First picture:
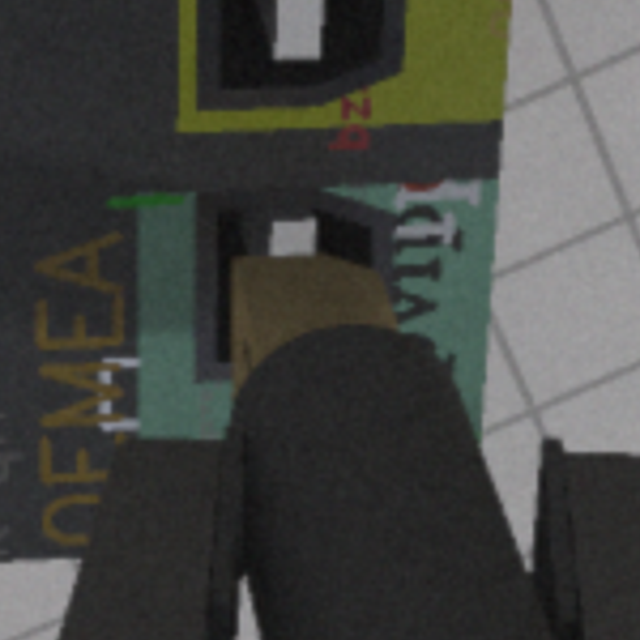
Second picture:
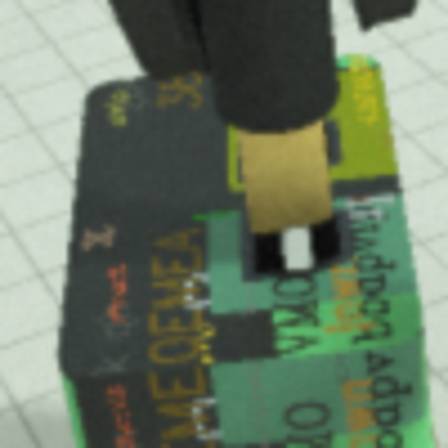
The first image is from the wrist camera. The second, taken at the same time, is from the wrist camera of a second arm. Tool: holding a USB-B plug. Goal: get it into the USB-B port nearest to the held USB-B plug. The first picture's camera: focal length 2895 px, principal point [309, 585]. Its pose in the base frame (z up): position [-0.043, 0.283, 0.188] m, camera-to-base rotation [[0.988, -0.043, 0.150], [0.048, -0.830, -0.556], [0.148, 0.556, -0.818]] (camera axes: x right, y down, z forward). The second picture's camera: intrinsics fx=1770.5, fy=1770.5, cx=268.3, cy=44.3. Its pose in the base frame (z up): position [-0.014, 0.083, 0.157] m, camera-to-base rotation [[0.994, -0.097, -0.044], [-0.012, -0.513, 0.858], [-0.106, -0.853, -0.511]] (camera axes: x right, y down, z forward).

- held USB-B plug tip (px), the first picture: [304, 323]
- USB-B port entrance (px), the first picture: [294, 284]
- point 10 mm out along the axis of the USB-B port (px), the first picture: [324, 382]
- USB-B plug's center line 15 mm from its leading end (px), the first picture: [352, 482]
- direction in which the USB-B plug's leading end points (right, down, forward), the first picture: [-0.15, -0.56, 0.82]
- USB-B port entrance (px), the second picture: [296, 239]
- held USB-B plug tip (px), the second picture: [290, 204]
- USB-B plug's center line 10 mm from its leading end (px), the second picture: [279, 112]
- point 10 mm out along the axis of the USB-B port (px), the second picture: [285, 150]
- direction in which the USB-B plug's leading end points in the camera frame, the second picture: [0.11, 0.85, 0.51]
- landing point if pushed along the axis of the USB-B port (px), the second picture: [295, 240]
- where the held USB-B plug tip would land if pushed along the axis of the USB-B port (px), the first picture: [292, 284]

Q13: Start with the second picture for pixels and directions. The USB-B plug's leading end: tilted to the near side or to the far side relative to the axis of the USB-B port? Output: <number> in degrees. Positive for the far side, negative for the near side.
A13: 0

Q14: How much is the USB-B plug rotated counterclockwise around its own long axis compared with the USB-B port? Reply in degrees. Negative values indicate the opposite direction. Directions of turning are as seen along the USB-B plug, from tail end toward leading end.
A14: 0

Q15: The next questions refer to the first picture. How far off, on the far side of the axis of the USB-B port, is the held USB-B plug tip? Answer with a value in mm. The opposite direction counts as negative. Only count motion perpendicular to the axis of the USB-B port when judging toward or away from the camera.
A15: 0.0
